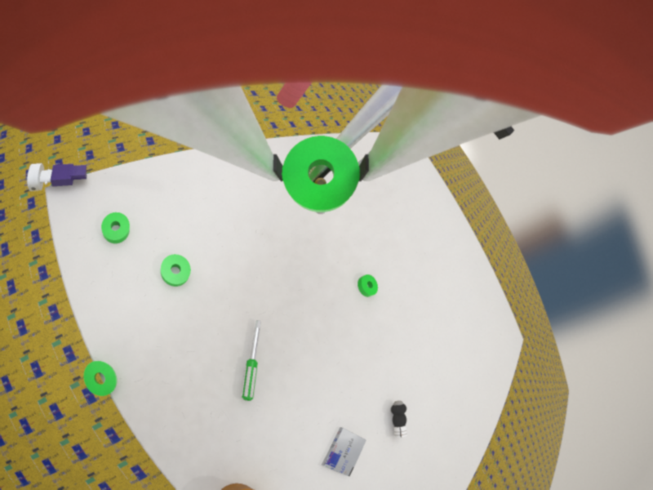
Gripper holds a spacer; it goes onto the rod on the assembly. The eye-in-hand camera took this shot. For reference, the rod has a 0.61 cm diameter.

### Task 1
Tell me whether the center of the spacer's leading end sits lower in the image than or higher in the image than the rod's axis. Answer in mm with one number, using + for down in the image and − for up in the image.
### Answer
-3.3
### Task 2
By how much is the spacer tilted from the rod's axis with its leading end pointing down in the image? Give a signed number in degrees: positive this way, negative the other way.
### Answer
0
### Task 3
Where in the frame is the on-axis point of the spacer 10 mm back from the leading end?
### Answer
(320, 172)
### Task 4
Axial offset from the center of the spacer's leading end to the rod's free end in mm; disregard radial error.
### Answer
Unclear from nearly end-on: about 0 to 7 mm. A side view would help.
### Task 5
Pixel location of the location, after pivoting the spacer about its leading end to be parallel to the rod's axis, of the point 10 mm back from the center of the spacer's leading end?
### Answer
(320, 172)
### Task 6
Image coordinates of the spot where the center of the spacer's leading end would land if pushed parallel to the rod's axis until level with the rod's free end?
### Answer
(320, 176)
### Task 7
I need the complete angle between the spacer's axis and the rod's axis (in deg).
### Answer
0
